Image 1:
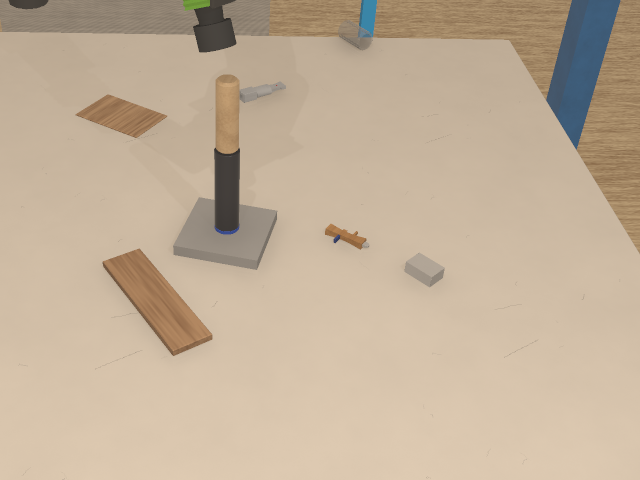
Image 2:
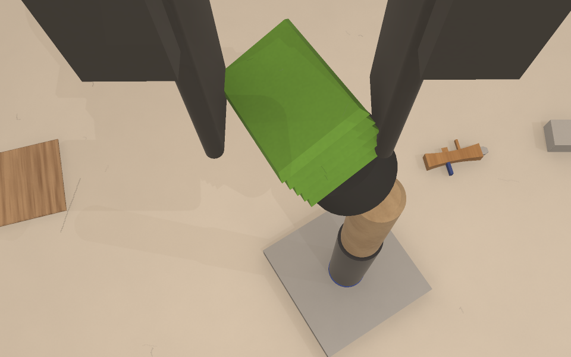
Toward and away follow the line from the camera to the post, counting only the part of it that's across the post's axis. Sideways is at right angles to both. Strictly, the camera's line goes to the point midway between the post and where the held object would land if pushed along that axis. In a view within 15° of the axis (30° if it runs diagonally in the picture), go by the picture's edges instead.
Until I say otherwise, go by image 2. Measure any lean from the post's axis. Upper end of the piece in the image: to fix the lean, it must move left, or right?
right
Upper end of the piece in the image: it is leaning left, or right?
left
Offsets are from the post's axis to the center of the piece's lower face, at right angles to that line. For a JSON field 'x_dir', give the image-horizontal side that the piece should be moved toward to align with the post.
right
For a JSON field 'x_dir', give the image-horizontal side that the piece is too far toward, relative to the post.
left
